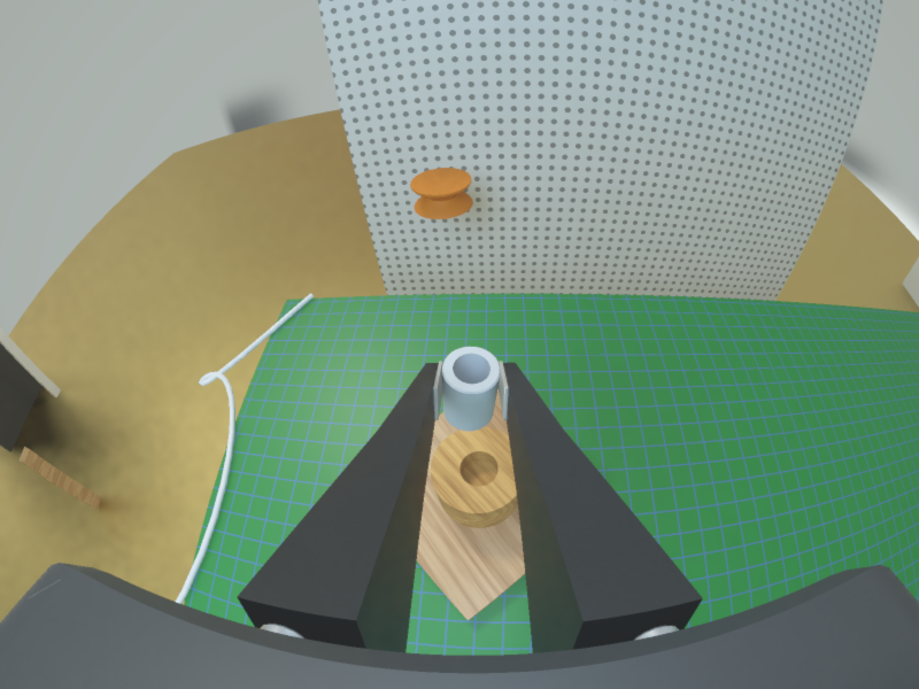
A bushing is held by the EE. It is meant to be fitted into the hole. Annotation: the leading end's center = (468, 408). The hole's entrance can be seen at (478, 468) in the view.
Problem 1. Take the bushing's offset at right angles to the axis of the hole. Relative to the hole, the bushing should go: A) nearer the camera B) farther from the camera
B
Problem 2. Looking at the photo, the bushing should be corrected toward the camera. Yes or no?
No
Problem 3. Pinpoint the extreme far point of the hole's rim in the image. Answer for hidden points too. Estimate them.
(477, 451)
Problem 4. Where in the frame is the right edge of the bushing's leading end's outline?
(493, 407)
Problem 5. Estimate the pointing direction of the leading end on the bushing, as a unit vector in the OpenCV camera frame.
[-0.02, 0.63, 0.77]
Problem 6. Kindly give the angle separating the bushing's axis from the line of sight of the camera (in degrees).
30.1°
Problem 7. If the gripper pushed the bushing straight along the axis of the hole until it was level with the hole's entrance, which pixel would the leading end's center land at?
(475, 473)
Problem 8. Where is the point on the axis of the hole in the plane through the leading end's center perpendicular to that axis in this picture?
(473, 401)
